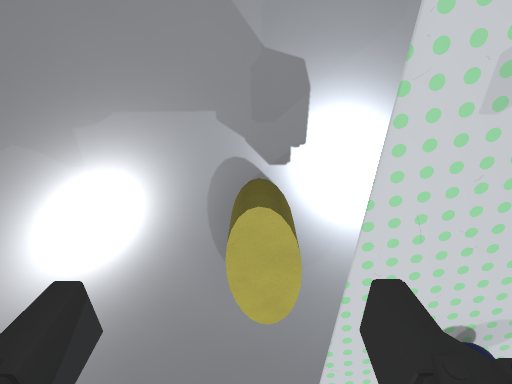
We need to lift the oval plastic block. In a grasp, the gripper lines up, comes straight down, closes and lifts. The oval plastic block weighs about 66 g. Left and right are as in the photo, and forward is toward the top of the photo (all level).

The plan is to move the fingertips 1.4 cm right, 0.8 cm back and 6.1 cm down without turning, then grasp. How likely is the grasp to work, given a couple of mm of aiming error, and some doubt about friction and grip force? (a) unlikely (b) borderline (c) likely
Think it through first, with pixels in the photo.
Open fingertips: (184, 222) and (349, 221)
Their height above the table: 1.4 cm
Way in: clear.
The fingers overlap it by 1.6 cm from their tips.
Width at the pads: 3.7 cm
Once gripped, the pads press on it about 5° from head-on.
Weight: about 66 g
Center of mass: (263, 254), 2.1 cm horizontally from the middle of where it's gripped
The pads can hold that.
Answer: c
